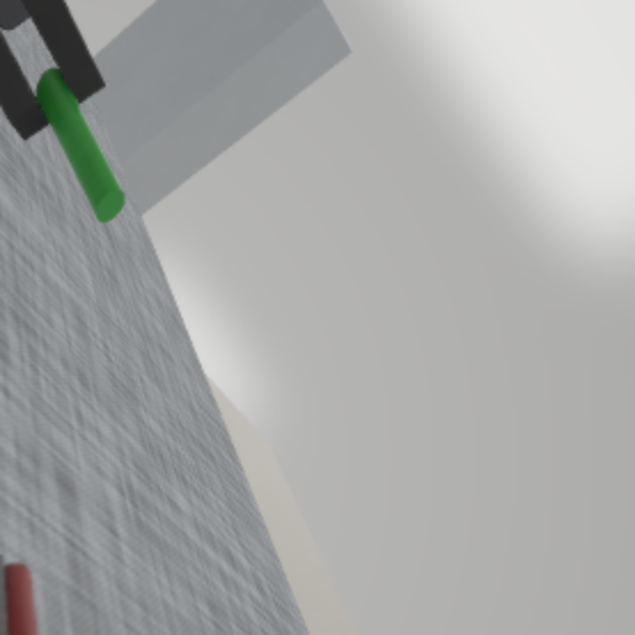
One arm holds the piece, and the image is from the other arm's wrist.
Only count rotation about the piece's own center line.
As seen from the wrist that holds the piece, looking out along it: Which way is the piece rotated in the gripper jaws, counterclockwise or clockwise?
counterclockwise
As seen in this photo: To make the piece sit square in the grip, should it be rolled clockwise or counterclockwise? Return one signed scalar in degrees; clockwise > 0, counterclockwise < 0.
-29.9
